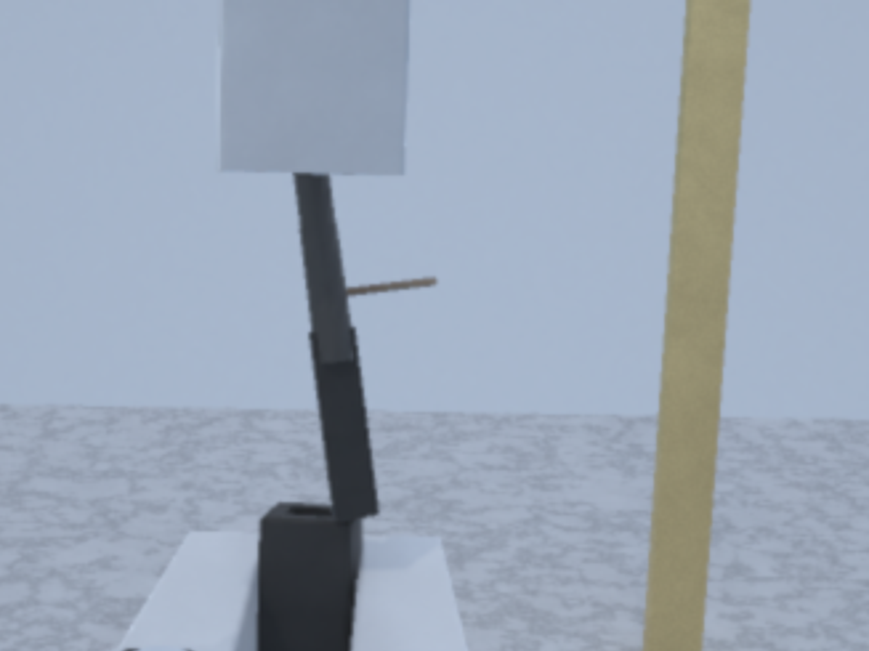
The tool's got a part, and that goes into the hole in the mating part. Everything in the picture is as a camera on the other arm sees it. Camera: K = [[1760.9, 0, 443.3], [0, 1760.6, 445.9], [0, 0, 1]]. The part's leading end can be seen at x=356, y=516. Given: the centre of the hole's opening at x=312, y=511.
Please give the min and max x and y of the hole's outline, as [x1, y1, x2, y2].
[284, 505, 340, 516]
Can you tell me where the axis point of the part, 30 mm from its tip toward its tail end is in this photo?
x=316, y=210
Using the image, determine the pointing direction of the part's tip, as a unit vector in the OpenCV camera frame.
[0.12, 0.99, 0.09]
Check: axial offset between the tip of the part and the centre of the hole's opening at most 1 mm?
Yes
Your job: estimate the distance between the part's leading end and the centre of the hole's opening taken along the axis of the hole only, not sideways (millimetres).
0.6 mm
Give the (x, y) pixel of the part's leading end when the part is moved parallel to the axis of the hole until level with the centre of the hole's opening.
x=355, y=522
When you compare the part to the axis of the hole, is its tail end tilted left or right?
Left
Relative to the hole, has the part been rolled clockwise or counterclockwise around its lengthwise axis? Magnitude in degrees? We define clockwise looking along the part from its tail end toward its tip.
Can't tell exactly from this view: probably between 9 deg counterclockwise and 37 deg counterclockwise. I'd look again from closer, or from another side.
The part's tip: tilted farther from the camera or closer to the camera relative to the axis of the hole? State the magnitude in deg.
Closer, 4 deg
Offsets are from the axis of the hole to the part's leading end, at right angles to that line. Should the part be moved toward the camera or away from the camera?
away from the camera
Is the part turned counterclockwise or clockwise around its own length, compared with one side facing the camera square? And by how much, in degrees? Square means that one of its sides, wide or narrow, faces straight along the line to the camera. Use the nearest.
Hard to tell from this view: somewhere between 0 deg and 28 deg counterclockwise. A closer look or another angle would help.
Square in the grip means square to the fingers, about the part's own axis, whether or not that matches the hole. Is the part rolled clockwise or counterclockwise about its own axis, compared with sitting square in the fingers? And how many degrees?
Can't tell exactly from this view: probably between 10 deg clockwise and 18 deg counterclockwise. A closer look or another angle would help.
